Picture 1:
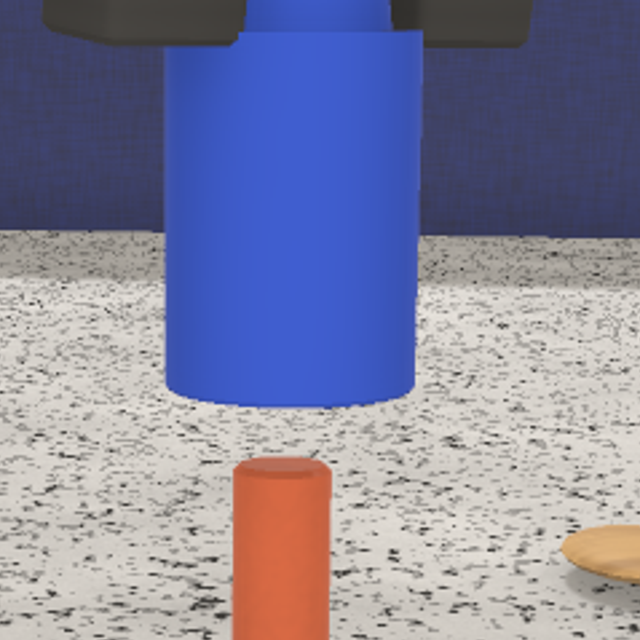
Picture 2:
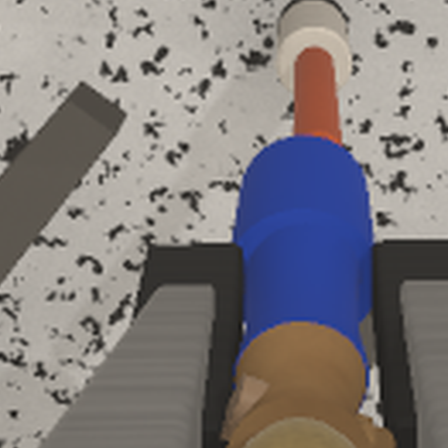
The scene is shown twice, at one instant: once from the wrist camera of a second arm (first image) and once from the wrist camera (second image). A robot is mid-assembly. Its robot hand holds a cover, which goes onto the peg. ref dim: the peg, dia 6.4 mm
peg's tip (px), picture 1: [282, 463]
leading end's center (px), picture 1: [289, 388]
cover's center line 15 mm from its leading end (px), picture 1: [292, 146]
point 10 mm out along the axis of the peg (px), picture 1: [284, 309]
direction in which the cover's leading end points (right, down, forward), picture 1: [0.00, 0.98, 0.22]
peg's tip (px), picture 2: [318, 156]
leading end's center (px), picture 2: [303, 194]
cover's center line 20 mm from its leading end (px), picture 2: [302, 270]
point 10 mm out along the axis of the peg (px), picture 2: [319, 185]
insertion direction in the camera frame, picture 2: [-0.03, -0.24, 0.97]
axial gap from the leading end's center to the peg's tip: 5.4 mm
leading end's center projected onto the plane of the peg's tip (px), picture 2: [303, 178]
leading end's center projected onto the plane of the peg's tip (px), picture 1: [288, 473]
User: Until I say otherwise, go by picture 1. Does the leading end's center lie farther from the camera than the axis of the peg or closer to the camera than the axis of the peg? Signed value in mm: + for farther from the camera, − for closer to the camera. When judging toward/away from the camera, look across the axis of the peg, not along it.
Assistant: -3.5
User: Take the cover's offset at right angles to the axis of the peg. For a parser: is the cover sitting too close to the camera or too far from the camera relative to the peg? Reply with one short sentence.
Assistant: It is too close to the camera.
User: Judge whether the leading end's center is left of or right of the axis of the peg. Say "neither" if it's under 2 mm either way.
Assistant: neither
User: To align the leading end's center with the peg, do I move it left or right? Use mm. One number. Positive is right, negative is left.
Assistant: -0.4
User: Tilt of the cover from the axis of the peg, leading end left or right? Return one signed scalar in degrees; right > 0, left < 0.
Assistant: -0.1
